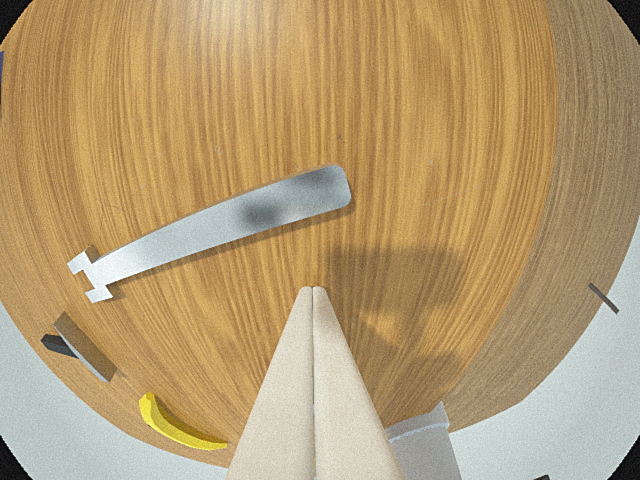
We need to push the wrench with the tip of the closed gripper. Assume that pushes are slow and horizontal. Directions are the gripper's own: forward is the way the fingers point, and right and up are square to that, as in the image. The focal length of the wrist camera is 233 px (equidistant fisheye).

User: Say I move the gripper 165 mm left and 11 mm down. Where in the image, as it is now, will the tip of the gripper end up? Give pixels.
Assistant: [82, 285]

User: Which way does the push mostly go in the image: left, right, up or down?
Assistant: left

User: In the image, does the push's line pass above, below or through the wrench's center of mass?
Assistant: Below it

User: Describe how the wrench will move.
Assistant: It slides, and turns clockwise by about 10° (seen from above).
